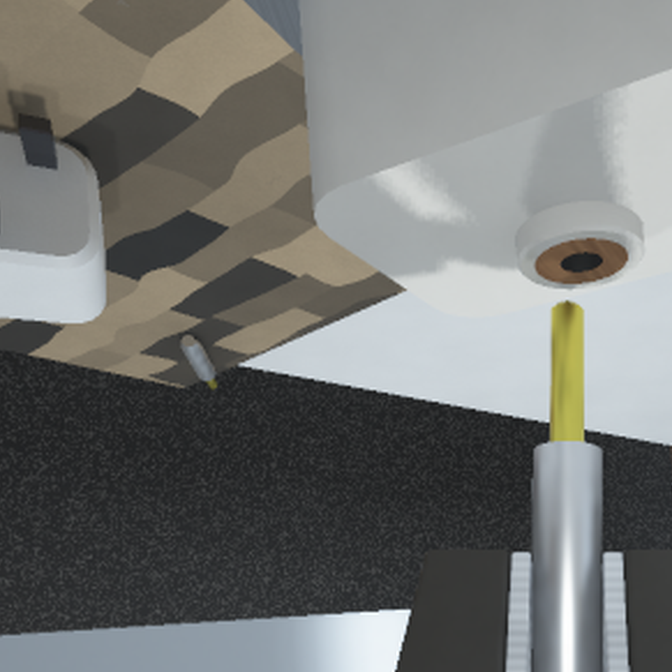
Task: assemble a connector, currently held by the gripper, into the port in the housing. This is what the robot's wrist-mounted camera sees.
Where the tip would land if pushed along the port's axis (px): (565, 286)
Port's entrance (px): (581, 262)
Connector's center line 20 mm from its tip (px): (567, 468)

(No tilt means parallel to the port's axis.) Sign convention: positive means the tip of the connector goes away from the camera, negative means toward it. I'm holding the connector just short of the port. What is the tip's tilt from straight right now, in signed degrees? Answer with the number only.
5

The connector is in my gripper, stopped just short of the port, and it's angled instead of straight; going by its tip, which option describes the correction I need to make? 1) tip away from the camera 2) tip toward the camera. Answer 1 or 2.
2

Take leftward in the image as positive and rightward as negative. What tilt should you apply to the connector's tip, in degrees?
5°

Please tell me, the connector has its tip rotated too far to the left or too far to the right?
Too far to the right.

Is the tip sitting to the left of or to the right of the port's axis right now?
Left
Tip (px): (567, 306)
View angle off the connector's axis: 62 deg

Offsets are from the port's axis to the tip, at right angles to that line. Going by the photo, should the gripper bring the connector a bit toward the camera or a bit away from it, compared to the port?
A bit toward the camera, 5.7 mm.

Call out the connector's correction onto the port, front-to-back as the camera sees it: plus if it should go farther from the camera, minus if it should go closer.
-5.7 mm
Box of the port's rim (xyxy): [560, 251, 602, 272]
